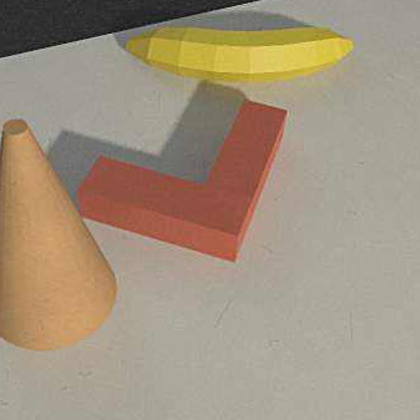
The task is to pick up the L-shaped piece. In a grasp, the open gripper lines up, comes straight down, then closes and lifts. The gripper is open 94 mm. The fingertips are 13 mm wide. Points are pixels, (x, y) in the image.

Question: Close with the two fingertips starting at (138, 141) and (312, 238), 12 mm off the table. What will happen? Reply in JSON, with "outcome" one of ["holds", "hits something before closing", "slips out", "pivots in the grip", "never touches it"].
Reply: {"outcome": "holds"}
